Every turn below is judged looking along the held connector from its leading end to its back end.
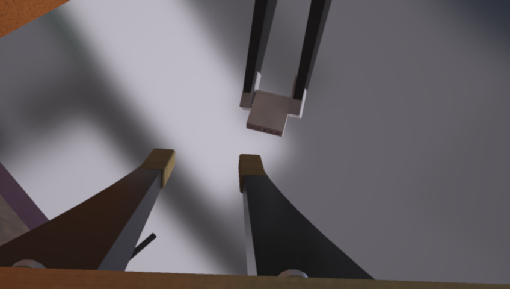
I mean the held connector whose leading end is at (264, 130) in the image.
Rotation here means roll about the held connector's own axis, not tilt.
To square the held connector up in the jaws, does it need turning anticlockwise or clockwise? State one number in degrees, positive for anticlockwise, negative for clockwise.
12
